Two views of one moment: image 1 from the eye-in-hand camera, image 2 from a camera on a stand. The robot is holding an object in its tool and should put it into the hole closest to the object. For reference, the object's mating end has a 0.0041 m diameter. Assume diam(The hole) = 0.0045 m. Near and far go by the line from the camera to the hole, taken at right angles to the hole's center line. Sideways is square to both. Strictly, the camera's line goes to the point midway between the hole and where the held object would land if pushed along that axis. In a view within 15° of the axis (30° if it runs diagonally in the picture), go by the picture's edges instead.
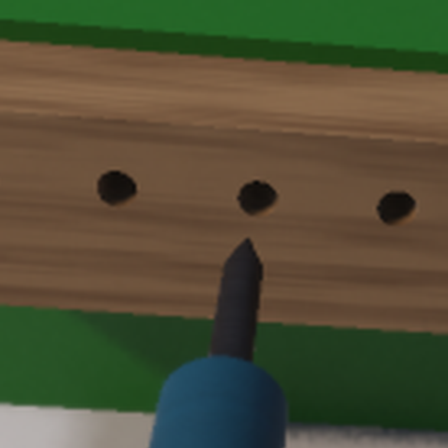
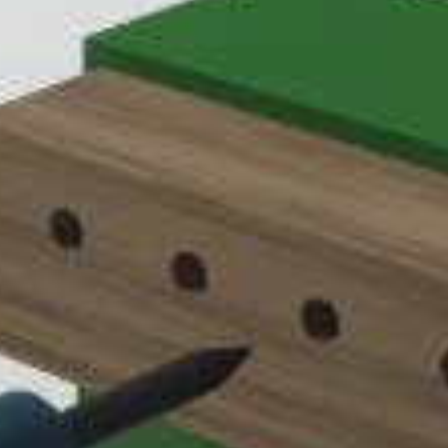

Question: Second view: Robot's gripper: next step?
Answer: It's lined up and straight, so push it straight in.
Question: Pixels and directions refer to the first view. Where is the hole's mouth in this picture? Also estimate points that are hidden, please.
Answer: [257, 199]
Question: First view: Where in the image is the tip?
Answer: [247, 240]
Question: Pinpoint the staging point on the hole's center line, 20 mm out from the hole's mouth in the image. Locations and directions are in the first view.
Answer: [244, 293]
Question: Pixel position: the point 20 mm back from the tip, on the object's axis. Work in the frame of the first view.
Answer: [232, 347]
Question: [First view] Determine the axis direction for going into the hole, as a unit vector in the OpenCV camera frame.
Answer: [0.00, -0.59, 0.80]
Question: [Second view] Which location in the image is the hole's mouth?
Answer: [320, 320]
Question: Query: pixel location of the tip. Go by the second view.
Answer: [250, 349]
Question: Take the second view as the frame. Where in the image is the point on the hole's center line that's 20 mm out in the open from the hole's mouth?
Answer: [178, 386]
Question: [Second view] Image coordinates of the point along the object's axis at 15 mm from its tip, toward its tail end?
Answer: [141, 399]
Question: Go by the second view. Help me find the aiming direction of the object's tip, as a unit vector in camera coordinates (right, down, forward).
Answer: [0.76, -0.27, 0.60]
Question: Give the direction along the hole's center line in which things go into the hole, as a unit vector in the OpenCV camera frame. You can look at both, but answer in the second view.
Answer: [0.76, -0.27, 0.60]
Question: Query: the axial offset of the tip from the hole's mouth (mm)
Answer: 9
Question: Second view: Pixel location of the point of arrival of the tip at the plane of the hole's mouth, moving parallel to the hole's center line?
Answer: [316, 319]
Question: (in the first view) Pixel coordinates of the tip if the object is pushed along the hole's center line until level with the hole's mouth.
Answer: [253, 198]
